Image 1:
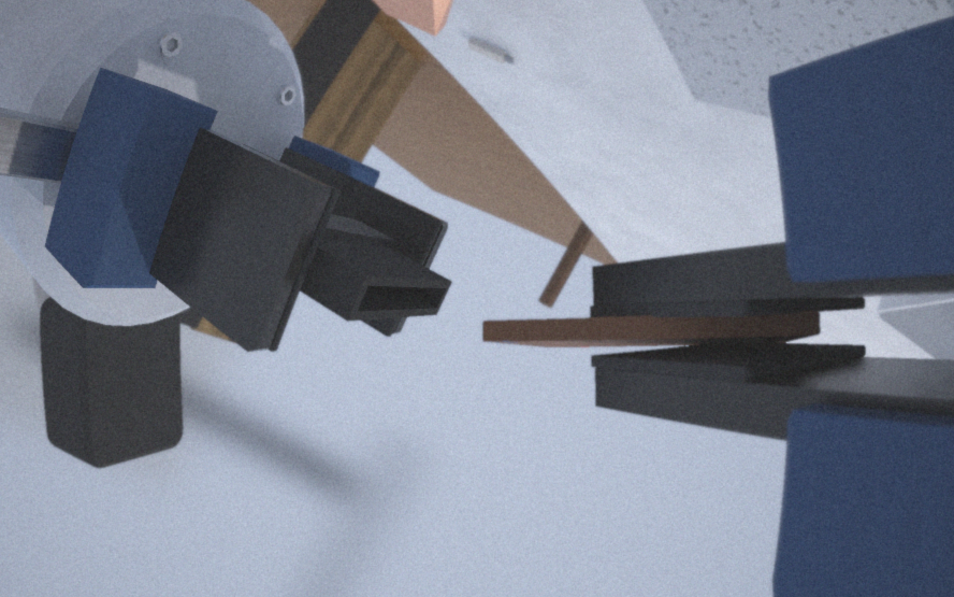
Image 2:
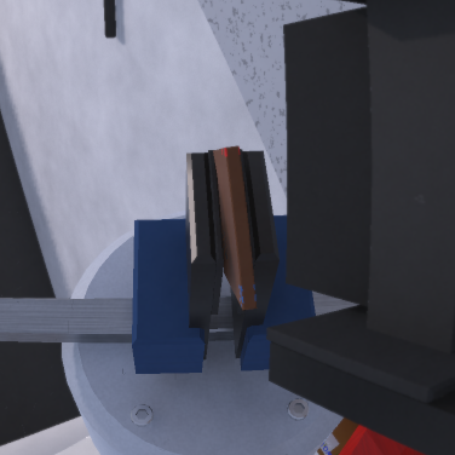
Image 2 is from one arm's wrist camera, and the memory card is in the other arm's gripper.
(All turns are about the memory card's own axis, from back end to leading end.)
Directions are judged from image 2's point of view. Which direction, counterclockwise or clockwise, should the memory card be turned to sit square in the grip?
Clockwise

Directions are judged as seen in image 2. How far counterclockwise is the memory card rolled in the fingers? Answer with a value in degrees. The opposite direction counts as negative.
5
